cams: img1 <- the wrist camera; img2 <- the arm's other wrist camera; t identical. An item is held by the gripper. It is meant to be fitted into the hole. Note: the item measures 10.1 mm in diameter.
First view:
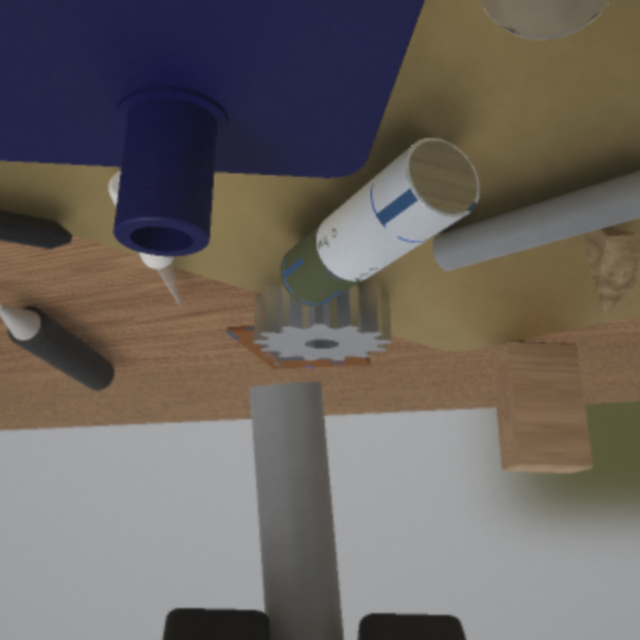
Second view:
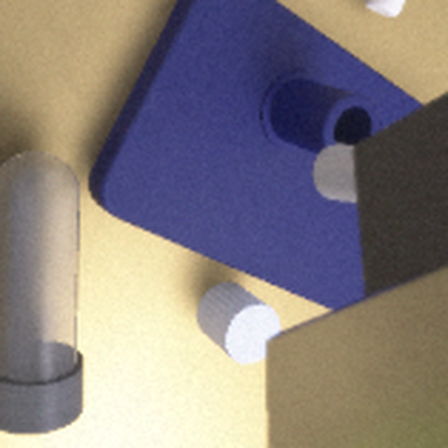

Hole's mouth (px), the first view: x=161, y=239
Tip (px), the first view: x=285, y=384
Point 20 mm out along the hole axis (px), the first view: x=150, y=355
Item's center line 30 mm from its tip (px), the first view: x=303, y=615
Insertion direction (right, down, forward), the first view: [0.03, -0.92, 0.39]
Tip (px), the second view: x=336, y=172
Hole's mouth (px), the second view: x=353, y=129
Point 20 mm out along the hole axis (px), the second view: x=412, y=148
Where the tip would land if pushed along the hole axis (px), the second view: x=261, y=141
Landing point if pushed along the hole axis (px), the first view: x=289, y=214
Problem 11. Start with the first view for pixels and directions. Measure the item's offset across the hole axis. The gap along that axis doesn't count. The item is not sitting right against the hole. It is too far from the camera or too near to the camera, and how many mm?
Too near to the camera, by 13.1 mm.
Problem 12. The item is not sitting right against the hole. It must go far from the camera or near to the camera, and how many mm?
Far from the camera, by 13.1 mm.
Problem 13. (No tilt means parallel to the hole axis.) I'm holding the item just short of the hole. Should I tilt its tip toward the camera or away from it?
Away from the camera.
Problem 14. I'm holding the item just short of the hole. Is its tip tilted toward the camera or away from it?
Toward the camera.
